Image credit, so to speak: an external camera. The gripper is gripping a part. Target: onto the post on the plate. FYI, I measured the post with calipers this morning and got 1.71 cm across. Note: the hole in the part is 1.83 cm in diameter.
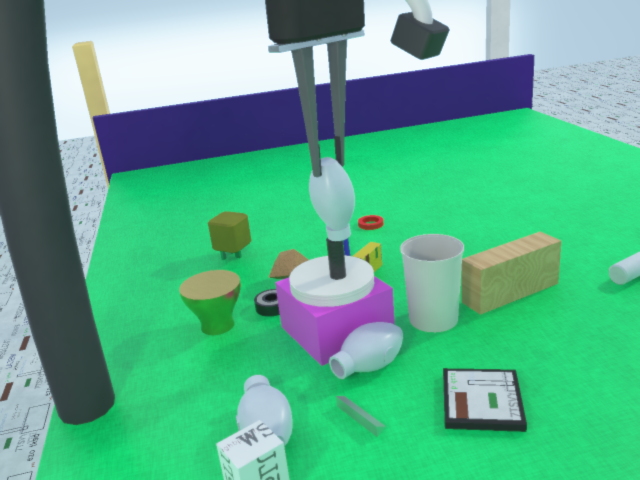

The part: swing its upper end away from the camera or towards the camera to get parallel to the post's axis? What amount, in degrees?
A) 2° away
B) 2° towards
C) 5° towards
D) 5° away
D
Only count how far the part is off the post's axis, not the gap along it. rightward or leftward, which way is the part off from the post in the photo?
rightward
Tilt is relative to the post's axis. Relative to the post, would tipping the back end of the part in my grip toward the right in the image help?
Yes
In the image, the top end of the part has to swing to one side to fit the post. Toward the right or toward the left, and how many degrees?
Toward the right, 4°
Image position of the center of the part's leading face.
(339, 235)
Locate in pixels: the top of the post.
(334, 238)
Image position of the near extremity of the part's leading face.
(339, 241)
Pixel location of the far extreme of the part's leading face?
(338, 229)
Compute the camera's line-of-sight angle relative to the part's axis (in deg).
61
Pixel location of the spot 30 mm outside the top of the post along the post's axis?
(331, 211)
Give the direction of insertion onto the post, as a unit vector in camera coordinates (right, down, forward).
[0.10, 0.91, 0.41]
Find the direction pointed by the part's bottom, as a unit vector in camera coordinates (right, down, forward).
[0.17, 0.85, 0.49]
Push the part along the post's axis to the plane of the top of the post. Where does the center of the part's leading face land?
(339, 238)
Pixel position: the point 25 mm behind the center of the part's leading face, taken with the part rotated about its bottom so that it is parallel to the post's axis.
(337, 212)
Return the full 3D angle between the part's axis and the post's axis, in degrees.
7
